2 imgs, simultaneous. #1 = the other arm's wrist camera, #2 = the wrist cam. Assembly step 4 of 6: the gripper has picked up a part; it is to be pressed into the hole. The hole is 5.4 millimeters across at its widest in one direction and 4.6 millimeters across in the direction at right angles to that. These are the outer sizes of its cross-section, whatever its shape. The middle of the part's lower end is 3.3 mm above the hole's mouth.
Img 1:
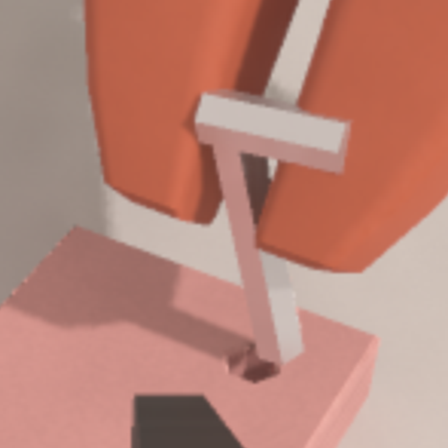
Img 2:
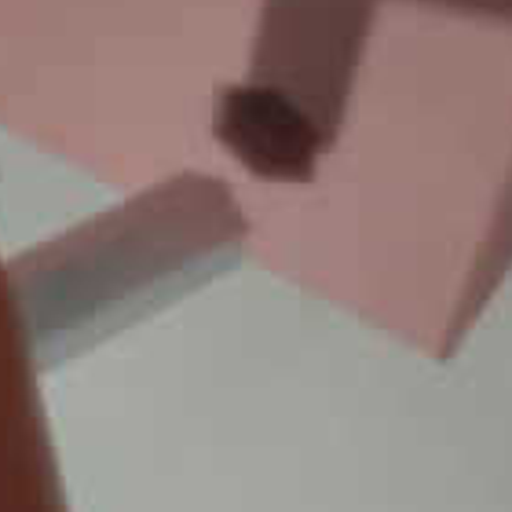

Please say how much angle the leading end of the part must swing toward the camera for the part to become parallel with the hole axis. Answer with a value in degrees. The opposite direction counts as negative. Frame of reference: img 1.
13

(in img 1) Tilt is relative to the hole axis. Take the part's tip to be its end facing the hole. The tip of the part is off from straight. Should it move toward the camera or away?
toward
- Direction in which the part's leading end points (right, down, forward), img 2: [0.79, -0.41, 0.46]

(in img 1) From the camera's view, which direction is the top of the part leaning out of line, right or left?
Left

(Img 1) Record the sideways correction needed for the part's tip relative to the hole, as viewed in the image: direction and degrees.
Left, 14°
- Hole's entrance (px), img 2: [265, 134]
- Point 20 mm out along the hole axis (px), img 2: [9, 443]

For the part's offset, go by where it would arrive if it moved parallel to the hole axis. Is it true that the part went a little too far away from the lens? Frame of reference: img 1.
No
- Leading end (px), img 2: [217, 216]
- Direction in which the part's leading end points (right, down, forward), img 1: [0.19, 0.70, 0.69]
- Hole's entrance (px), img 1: [251, 362]
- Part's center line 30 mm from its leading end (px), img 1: [235, 127]
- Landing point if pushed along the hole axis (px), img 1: [276, 373]
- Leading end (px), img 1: [280, 346]
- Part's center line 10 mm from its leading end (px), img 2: [49, 304]
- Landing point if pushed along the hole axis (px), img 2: [254, 171]
